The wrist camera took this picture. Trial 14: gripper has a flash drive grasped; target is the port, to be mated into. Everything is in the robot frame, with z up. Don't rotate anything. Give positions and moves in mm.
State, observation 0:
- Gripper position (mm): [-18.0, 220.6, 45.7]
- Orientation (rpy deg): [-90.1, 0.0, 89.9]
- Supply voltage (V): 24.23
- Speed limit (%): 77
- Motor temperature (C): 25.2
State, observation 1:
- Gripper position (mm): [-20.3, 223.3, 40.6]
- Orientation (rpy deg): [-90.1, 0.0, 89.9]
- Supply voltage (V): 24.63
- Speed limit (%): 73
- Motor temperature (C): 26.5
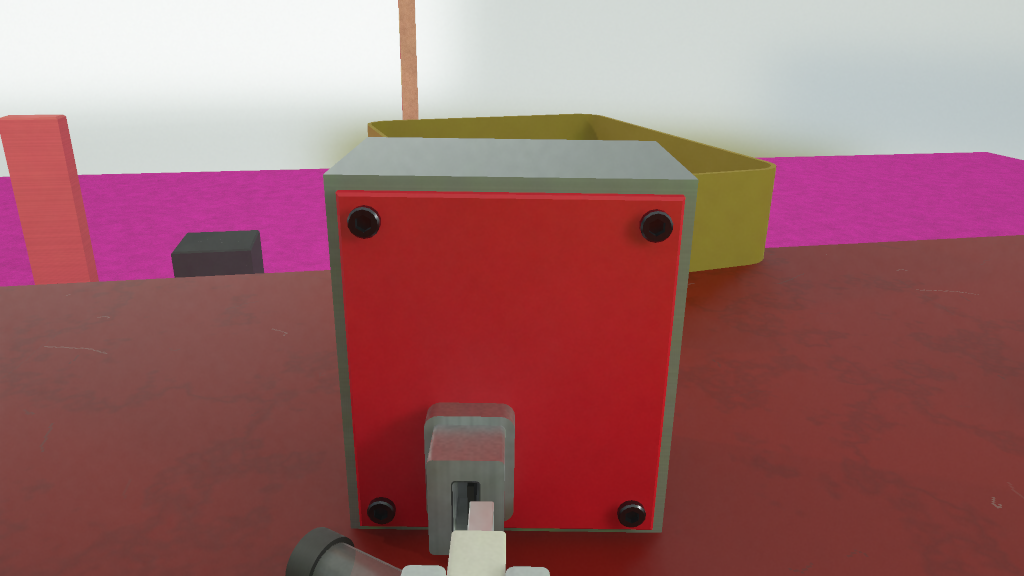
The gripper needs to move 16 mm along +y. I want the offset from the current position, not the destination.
[0.0, 16.0, 0.0]
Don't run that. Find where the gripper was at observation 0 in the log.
[-18.0, 220.6, 45.7]
